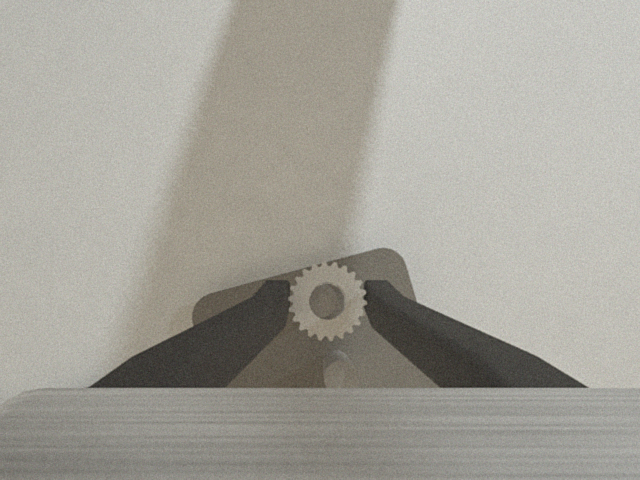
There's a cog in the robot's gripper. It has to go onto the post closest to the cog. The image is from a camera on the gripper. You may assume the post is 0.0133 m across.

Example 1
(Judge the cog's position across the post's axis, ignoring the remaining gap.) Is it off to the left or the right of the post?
right
